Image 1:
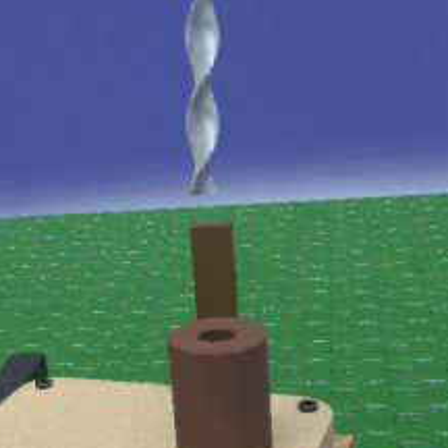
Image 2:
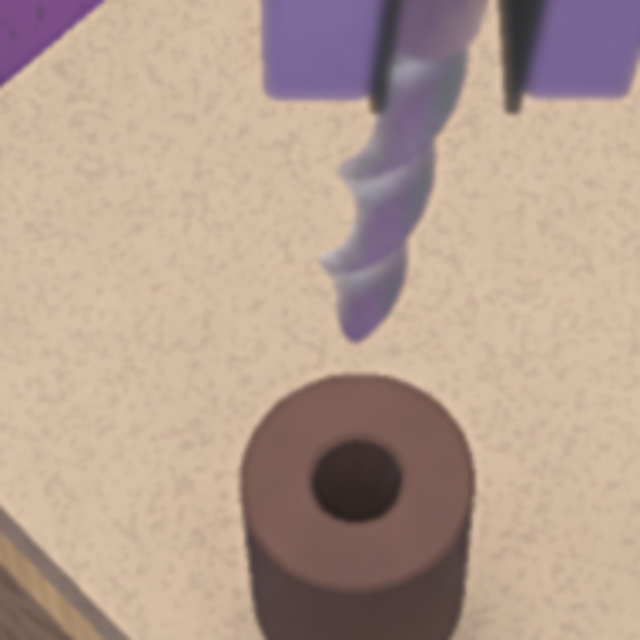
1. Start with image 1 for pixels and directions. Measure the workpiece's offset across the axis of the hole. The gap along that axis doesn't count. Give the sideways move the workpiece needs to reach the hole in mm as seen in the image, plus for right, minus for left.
+0.8 mm

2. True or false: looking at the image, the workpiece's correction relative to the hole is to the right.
True

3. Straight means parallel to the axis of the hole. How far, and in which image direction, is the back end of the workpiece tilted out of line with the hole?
4° to the right

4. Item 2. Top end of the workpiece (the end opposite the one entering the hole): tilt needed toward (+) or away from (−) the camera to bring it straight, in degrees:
8°
